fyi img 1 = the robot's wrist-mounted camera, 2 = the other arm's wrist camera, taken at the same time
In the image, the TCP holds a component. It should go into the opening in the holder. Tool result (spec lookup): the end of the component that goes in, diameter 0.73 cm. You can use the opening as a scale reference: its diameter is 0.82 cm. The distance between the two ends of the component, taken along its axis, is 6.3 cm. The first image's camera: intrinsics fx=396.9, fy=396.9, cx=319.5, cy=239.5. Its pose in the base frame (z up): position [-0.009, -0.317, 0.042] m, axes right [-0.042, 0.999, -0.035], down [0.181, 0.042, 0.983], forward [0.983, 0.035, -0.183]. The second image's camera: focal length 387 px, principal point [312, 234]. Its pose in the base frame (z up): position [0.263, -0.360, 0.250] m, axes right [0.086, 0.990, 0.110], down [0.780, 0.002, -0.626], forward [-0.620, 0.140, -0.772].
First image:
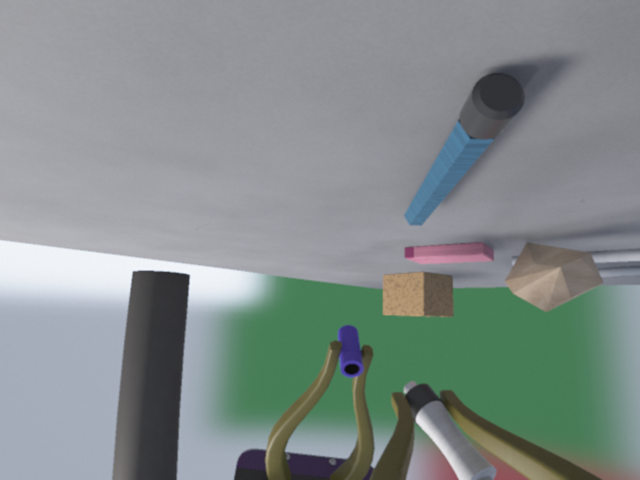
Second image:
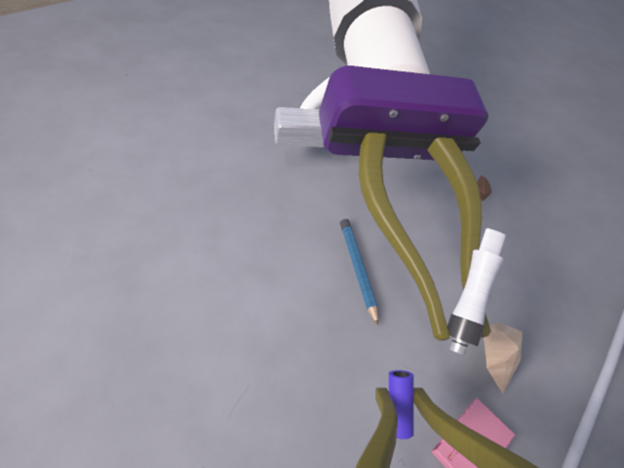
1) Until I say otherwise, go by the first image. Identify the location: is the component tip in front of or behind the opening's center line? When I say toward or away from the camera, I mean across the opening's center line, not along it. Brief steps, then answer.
The first image: tip at [409, 386], opening at [351, 369]
The second image: tip at [456, 352], opening at [401, 374]
Let g be the gap along the axis, d the offset away from the first image's camera, and s the offset to the right in the first image
s ≈ 27.0 mm
In the first image it looks 10.9 mm out along the axis: 0.72 g + 0.7 d - 0.06 s = 10.9
In the second image it looks 12.0 mm out along the axis: 0.95 g - 0.26 d + 0.19 s = 12.0
Solving: g = 9.5 mm, d = 8.2 mm
Final answer: behind

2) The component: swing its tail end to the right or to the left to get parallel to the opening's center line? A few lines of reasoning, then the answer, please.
Tip at [409, 386]
30 mm back along its center line: [447, 436]
If it were straight, that would be at [424, 441]
The difference has a component of 24.6 px to the right
At about 2.34 px/mm, that's 24.6 / 2.34 = 10.5 mm
Its tail end leans asin(10.5 / 30) = 20° that way, so its tip points to the left
Final answer: left
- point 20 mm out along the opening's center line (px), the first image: [355, 401]
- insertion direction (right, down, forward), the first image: [-0.01, -0.46, 0.89]
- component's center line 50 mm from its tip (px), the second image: [488, 256]
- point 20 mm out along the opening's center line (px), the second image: [401, 332]
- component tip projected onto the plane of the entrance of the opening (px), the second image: [457, 371]
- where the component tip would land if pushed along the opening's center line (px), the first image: [405, 372]
